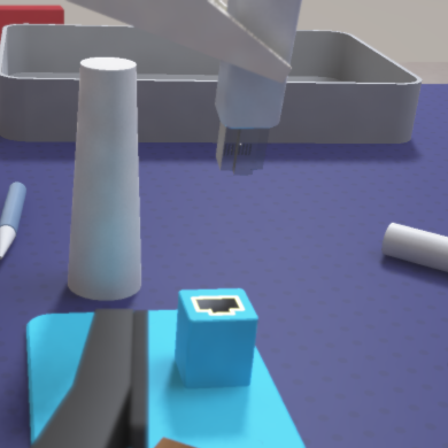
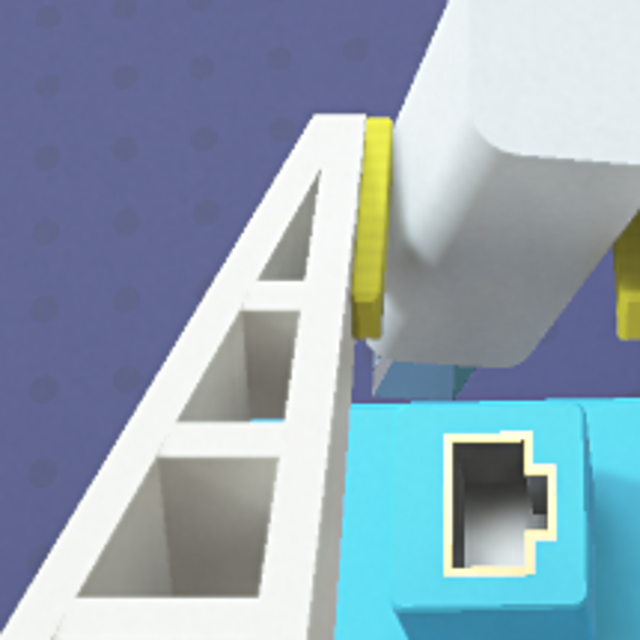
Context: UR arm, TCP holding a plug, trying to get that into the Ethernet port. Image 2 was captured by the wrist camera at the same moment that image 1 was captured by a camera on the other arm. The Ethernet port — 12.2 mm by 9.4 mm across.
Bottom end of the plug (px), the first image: (238, 163)
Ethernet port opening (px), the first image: (217, 303)
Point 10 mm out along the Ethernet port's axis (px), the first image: (220, 272)
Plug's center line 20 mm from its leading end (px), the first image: (249, 97)
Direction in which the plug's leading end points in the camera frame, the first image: [-0.06, 0.70, 0.71]
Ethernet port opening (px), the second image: (488, 503)
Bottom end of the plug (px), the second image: (413, 329)
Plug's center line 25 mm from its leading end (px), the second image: (475, 223)
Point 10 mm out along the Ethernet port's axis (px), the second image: (481, 474)
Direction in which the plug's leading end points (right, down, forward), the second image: [-0.21, 0.49, 0.85]
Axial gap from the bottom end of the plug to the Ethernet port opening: 40.9 mm
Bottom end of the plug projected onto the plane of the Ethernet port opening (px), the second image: (455, 469)
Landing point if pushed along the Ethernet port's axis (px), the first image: (226, 298)
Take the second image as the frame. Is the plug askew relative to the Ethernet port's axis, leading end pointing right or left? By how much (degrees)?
15° left
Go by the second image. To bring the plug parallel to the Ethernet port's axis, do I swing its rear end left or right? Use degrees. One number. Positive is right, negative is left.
-15
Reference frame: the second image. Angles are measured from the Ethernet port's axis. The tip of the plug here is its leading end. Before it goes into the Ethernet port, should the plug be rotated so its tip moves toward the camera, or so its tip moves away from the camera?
It should be rotated so its tip moves toward the camera.
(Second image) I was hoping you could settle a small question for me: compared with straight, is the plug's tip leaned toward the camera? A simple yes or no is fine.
No
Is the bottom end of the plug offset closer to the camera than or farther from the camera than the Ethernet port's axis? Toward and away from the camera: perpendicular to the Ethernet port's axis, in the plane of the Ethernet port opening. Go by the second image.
Farther
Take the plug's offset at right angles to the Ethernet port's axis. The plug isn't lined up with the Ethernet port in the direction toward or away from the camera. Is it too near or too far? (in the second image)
Too far
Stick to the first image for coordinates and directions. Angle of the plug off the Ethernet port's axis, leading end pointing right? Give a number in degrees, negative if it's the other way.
-3
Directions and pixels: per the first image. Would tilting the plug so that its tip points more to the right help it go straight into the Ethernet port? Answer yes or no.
yes
